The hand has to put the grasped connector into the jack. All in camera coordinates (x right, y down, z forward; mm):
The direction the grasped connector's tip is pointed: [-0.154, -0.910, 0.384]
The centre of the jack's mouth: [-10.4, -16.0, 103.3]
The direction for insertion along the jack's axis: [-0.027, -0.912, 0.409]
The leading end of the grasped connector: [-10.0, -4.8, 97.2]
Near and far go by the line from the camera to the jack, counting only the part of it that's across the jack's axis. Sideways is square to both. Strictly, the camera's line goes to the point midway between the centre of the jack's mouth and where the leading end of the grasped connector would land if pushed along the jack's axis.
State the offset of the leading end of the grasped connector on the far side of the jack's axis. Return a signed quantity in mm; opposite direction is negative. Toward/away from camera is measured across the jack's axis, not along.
-1.0
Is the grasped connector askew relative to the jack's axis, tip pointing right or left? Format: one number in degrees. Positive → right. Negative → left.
-7
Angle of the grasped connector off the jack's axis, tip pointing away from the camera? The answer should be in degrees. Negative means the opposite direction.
-1
